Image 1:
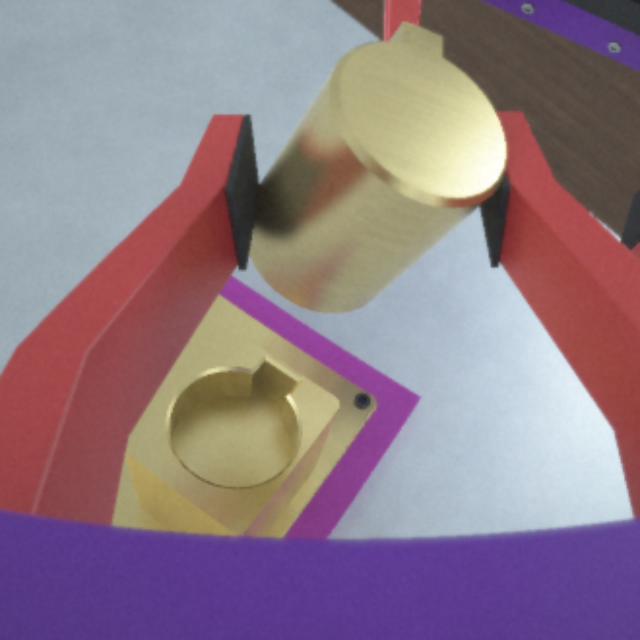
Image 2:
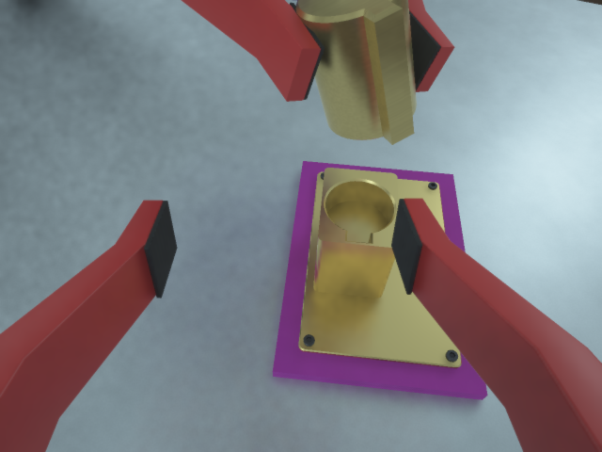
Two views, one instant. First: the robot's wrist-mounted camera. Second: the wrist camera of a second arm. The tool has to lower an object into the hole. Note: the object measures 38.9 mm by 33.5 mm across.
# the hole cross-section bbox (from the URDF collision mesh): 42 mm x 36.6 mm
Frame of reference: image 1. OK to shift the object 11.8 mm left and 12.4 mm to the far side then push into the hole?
No. That move goes the wrong way. Tilt the object's top 15° left and 8° to the far side, pivoting on its bottom. Twist it 31° clockwise, as seen from its top. Move the object 11.8 mm left and 12.4 mm to the near side. Then slide it straight in.
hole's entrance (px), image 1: (234, 425)
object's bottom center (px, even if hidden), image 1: (318, 241)
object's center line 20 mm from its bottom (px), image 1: (358, 193)
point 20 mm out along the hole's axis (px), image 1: (237, 394)
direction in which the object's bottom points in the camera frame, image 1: [-0.47, 0.54, 0.70]
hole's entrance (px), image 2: (359, 204)
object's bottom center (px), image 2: (370, 112)
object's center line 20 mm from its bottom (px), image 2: (362, 64)
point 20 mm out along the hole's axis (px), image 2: (365, 178)
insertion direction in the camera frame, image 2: [-0.02, 0.61, 0.79]
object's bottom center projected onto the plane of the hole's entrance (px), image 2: (349, 228)
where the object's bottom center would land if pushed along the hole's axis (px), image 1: (281, 395)
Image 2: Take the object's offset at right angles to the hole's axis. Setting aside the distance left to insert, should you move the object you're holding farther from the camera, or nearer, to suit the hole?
Farther
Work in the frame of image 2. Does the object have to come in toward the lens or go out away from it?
out
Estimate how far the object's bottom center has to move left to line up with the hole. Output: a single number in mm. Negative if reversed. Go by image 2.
-3.0
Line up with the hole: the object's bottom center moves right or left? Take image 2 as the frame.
right
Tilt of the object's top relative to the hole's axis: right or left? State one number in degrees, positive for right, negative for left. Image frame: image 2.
-17
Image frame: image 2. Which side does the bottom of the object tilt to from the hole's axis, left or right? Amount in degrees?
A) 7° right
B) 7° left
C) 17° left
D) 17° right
D
